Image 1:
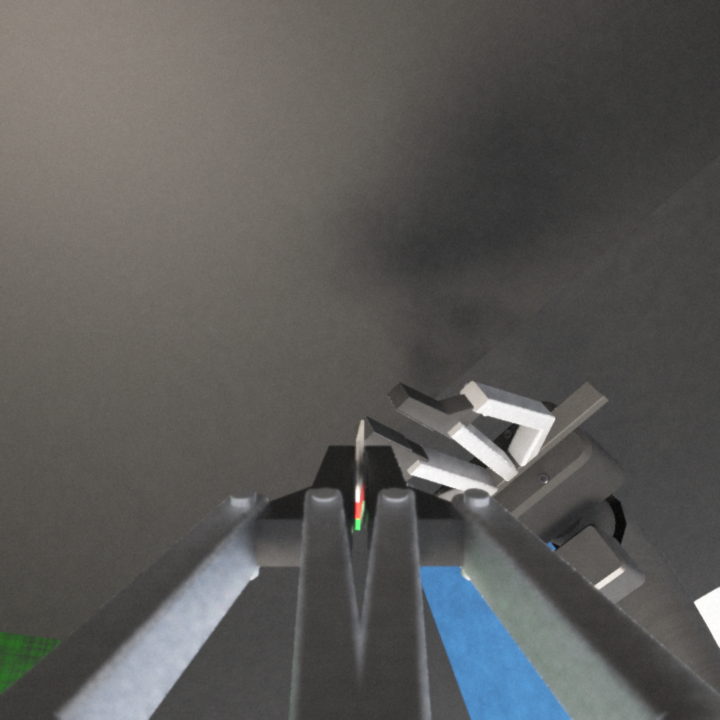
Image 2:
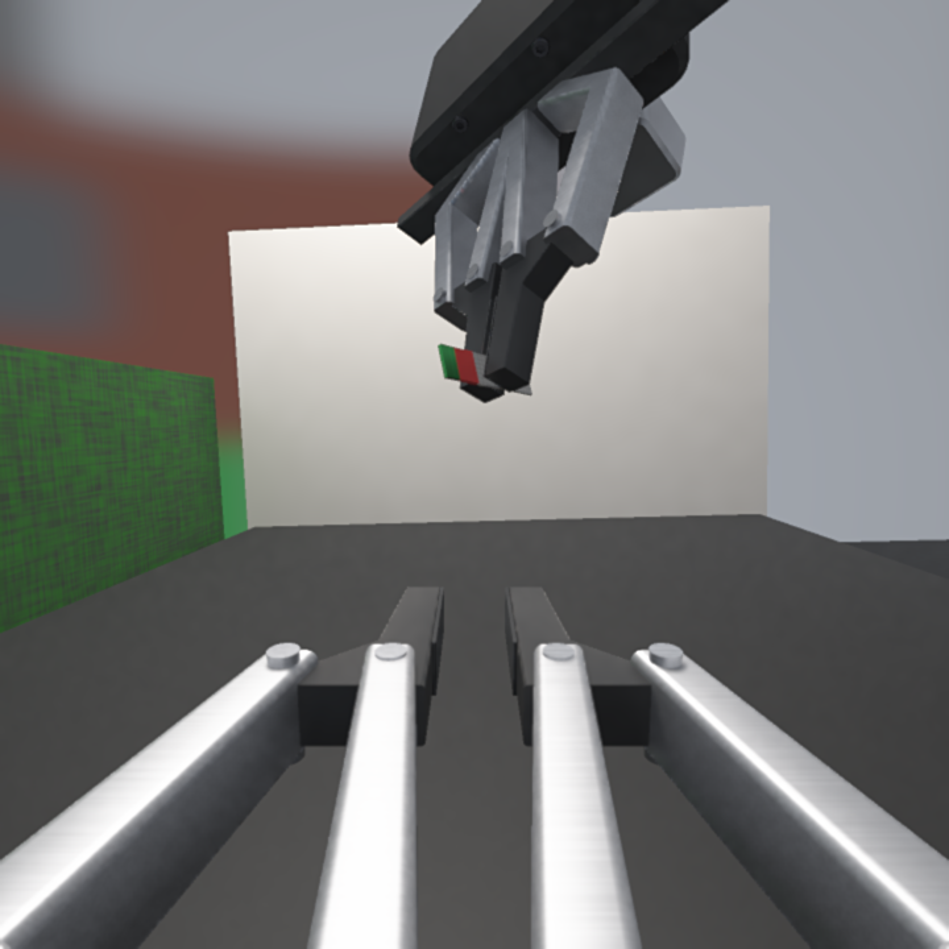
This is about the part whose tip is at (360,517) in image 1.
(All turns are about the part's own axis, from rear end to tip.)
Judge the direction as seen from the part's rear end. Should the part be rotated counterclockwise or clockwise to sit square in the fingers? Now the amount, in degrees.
8° counterclockwise
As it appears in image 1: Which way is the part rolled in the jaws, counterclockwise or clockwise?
Clockwise
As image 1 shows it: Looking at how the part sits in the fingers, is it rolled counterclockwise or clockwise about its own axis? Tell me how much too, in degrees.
8° clockwise
